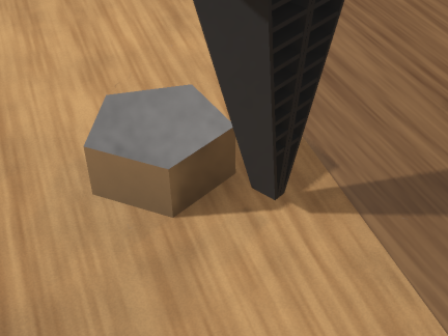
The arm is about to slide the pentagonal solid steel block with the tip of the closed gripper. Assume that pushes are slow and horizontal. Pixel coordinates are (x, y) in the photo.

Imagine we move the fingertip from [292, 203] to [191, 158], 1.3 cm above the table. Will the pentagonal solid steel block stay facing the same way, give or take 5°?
Yes
